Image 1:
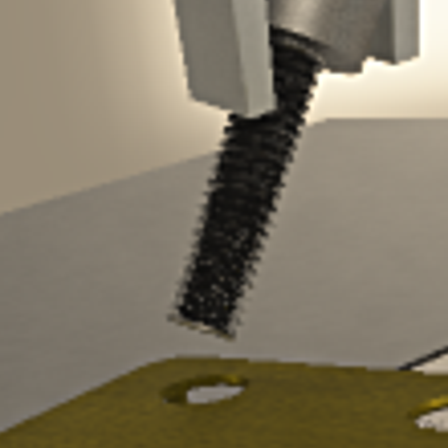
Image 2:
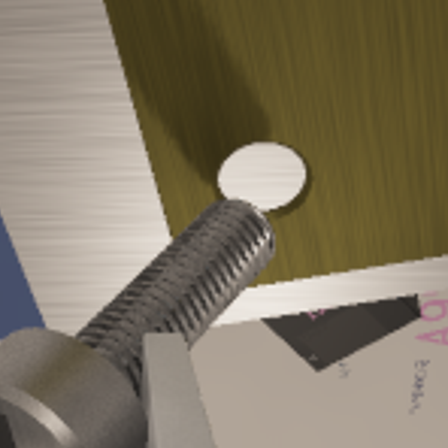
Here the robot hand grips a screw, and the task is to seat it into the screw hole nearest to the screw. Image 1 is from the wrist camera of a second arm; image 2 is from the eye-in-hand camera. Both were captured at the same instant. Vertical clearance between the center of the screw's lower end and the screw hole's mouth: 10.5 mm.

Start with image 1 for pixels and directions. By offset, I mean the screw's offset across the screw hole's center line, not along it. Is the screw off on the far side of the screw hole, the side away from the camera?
Yes
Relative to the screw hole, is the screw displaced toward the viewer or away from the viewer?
Away from the viewer
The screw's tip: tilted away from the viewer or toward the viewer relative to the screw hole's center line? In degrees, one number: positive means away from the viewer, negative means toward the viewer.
-15
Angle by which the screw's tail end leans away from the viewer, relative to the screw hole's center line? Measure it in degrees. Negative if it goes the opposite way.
15
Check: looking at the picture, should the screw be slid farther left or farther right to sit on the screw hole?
Farther left
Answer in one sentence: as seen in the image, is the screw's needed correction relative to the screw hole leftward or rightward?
Its needed correction is leftward.
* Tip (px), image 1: [200, 330]
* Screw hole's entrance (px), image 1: [203, 389]
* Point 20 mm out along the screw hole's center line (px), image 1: [188, 292]
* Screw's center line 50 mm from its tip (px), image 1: [277, 86]
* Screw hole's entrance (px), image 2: [262, 182]
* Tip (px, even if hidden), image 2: [240, 233]
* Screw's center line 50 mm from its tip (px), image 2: [96, 380]
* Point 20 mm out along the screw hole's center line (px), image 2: [267, 248]
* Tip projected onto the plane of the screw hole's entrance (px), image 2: [238, 199]
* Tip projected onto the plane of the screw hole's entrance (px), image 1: [207, 380]
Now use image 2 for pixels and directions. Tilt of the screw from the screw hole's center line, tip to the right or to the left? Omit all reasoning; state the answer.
Right
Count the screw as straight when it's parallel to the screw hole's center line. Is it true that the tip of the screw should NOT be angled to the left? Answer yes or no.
no
